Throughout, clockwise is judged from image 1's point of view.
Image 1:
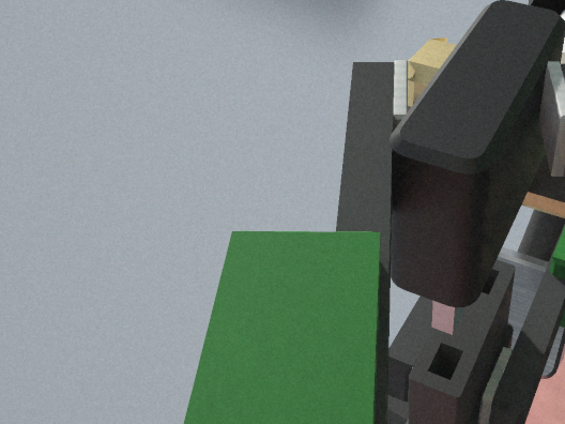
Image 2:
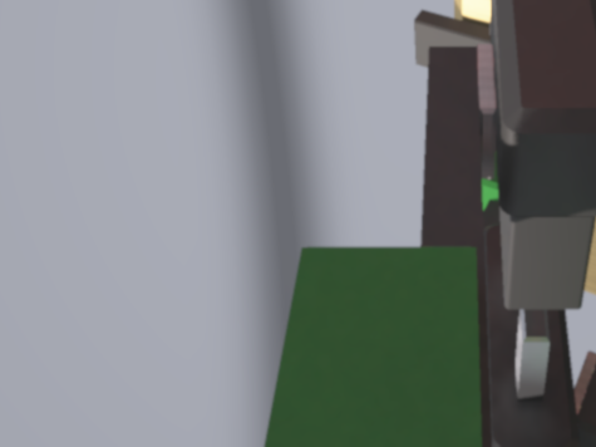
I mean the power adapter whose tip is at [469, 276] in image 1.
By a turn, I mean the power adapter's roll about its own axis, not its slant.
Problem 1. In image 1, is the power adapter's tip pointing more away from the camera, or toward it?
Away

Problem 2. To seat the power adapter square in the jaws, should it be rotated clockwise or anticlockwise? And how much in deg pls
24.0° anticlockwise
